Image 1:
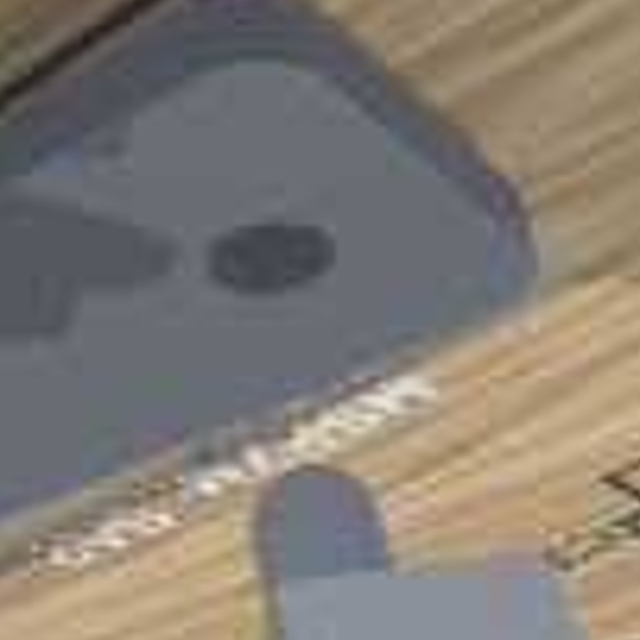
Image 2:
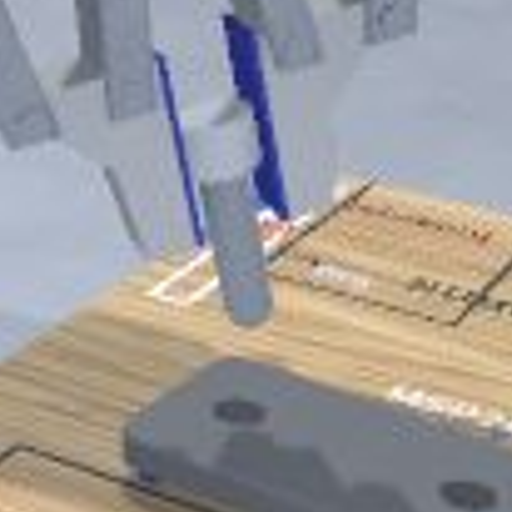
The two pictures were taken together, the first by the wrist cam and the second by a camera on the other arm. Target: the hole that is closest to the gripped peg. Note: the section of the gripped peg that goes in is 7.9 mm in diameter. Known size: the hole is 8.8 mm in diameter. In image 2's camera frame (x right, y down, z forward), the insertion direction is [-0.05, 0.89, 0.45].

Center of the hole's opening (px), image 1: (268, 263)
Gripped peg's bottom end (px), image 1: (303, 480)
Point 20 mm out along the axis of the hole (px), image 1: (303, 545)
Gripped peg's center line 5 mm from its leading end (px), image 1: (319, 544)
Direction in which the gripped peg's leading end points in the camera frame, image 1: [-0.06, -0.64, 0.76]
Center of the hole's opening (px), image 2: (239, 410)
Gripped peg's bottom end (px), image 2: (252, 324)
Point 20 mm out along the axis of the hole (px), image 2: (249, 299)
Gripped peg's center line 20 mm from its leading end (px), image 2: (229, 210)
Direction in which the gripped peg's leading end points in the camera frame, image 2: [0.21, 0.87, 0.45]
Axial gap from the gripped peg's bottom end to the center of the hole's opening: 1.52 cm
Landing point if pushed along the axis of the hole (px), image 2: (245, 408)
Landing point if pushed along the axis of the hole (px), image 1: (276, 272)
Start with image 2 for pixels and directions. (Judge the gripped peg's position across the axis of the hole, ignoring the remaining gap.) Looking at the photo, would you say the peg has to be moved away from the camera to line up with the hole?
No
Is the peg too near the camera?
No
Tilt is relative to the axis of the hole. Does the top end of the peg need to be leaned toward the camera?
No
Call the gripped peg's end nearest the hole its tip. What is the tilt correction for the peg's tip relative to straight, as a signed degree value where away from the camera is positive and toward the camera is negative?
-2°
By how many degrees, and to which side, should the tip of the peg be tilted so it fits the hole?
15° to the left
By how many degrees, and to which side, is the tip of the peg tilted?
15° to the right
